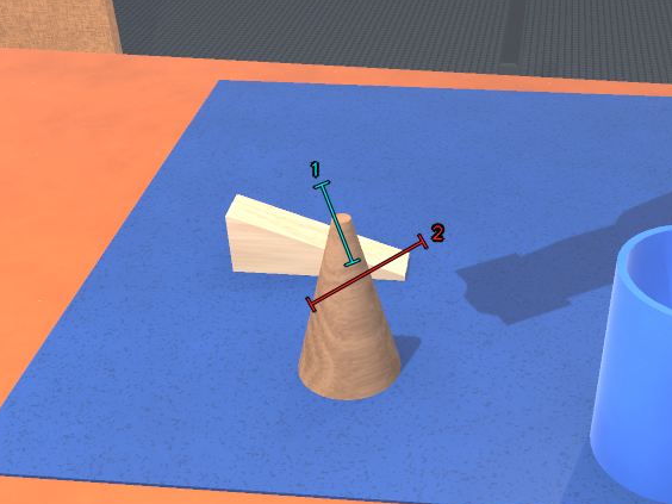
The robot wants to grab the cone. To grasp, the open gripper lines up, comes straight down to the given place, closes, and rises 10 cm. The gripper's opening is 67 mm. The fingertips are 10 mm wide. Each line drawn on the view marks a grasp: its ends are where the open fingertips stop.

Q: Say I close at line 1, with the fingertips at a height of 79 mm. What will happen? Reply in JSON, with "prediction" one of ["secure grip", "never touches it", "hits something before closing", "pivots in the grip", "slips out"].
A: {"prediction": "secure grip"}
